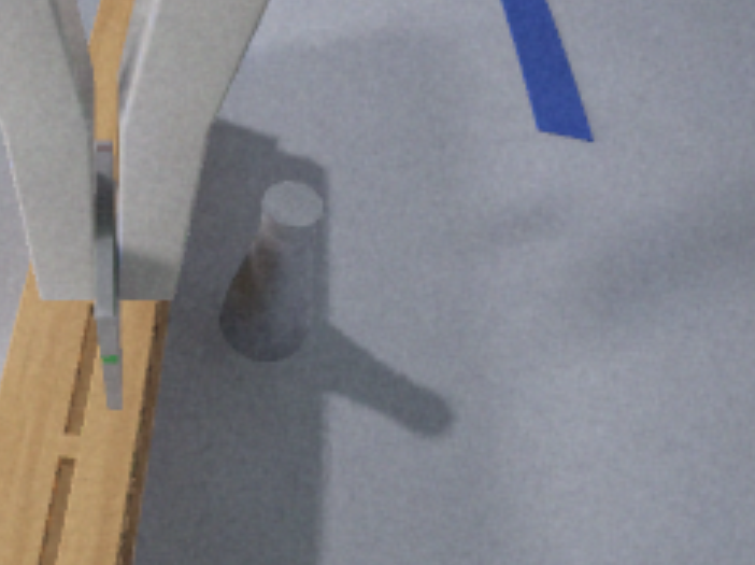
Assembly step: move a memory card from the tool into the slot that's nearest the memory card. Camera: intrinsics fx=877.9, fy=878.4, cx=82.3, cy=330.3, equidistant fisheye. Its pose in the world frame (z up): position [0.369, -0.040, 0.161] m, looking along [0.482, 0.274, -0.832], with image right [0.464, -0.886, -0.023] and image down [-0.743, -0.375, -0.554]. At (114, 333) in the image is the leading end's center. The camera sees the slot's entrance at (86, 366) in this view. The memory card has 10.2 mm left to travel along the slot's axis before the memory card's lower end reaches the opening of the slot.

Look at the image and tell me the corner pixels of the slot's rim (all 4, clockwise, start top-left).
(91, 303), (105, 305), (81, 435), (65, 432)
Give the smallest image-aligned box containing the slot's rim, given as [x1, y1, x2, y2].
[65, 303, 105, 435]
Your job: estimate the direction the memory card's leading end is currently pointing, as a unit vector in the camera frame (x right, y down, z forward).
[0.07, 0.40, 0.91]
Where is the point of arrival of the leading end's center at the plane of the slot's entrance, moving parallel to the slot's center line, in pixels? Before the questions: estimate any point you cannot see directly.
(114, 369)
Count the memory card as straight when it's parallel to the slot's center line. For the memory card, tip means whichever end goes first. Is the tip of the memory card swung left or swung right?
It's swung right.
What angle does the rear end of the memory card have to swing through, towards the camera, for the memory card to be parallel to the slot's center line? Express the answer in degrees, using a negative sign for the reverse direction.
-10
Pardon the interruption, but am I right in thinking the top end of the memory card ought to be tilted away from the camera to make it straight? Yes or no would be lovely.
Yes
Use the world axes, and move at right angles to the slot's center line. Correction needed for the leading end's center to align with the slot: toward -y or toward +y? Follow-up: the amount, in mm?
+y, 4.2 mm
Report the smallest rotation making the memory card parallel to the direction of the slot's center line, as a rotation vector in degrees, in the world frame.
[-2, 10, 0]
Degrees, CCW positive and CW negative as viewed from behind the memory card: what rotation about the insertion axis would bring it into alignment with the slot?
-9°
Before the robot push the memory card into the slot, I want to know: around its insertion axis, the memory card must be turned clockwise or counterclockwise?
Clockwise
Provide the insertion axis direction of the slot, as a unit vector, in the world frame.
[0.00, 0.00, -1.00]
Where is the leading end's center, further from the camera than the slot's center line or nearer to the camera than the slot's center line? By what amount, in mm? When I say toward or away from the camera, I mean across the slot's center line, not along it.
nearer, 0.6 mm
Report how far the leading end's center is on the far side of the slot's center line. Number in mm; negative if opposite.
-0.6
